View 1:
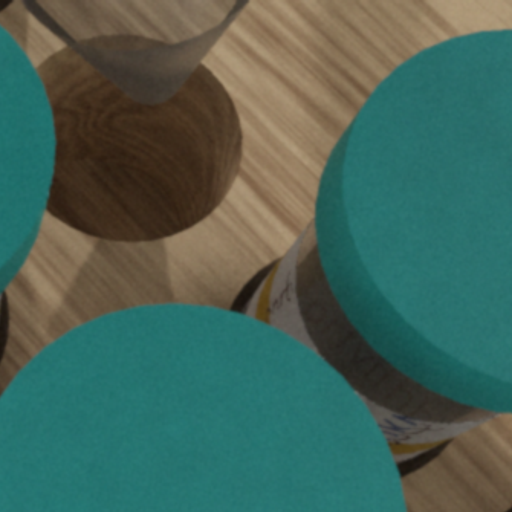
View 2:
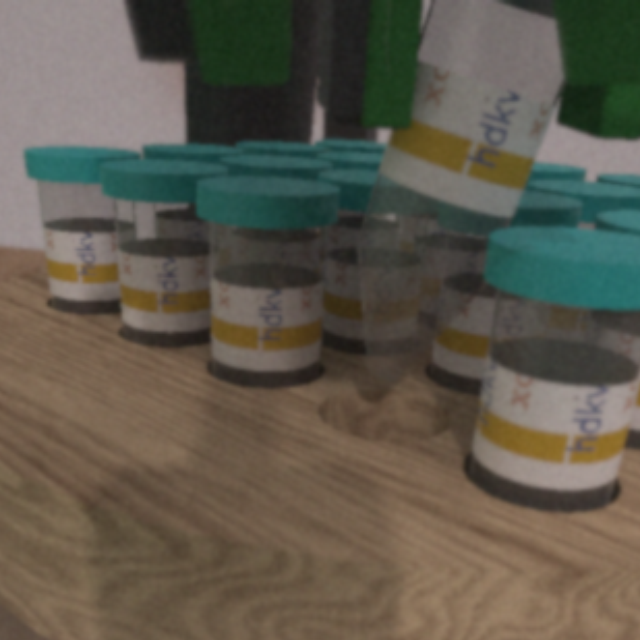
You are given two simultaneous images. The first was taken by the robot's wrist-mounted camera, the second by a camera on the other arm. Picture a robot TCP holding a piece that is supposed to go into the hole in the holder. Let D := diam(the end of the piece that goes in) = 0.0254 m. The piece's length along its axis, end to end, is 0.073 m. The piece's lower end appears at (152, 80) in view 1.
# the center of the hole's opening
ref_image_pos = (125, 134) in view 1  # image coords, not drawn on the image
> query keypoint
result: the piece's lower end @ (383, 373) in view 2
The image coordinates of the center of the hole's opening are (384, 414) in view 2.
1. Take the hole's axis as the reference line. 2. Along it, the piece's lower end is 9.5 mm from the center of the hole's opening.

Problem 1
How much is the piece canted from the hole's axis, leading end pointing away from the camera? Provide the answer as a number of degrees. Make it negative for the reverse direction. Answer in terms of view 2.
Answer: 1
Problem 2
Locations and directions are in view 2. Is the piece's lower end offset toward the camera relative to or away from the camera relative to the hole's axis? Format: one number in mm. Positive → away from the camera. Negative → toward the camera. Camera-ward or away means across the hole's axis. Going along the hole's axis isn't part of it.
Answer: -1.8
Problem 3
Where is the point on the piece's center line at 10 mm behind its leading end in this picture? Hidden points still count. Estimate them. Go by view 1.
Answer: (148, 24)
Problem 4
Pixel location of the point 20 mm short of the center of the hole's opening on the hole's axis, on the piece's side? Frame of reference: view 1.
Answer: (158, 37)
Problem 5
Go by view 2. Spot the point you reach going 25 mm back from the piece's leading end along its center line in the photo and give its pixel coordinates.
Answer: (425, 253)
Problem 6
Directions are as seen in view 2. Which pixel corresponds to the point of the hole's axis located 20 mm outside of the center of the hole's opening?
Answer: (393, 320)
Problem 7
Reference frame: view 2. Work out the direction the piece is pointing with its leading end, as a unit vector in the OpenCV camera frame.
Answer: [-0.28, 0.83, 0.49]
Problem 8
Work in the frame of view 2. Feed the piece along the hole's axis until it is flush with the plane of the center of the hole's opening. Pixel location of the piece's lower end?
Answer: (379, 416)
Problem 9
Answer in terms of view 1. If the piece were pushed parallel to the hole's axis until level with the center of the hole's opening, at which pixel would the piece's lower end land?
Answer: (137, 123)
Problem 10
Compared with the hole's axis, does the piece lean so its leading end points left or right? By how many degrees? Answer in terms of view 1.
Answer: 14° right
